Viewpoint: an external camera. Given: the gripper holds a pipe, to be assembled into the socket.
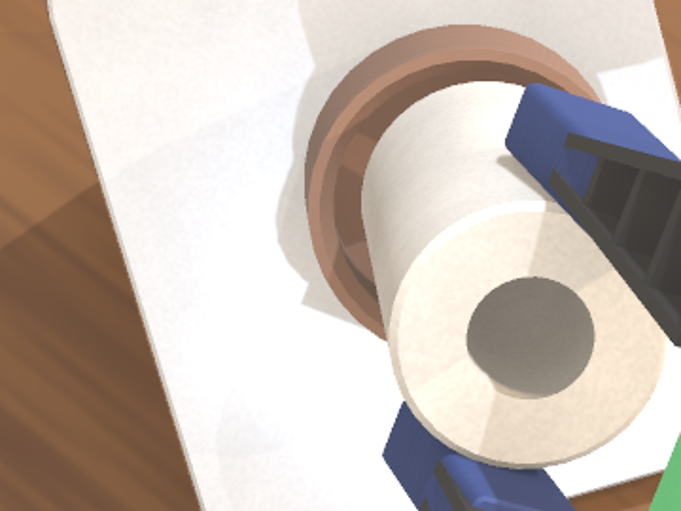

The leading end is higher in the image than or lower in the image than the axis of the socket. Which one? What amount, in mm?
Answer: higher, 1.4 mm
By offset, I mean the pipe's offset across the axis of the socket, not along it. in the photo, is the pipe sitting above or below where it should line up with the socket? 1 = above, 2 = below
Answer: 1
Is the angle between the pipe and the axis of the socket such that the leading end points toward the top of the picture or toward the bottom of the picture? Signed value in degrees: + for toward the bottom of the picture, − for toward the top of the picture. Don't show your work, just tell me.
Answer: 0
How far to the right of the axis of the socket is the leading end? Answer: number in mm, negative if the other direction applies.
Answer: +1.7
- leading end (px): (485, 201)
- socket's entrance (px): (472, 208)
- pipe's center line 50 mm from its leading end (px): (516, 295)
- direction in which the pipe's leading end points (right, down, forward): [-0.20, -0.26, 0.94]
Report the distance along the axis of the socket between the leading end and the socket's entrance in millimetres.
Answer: Hard to tell from nearly end-on: probably 0 to 29 mm. A side view would help.
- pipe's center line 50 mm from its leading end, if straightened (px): (516, 295)
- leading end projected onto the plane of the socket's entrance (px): (484, 198)
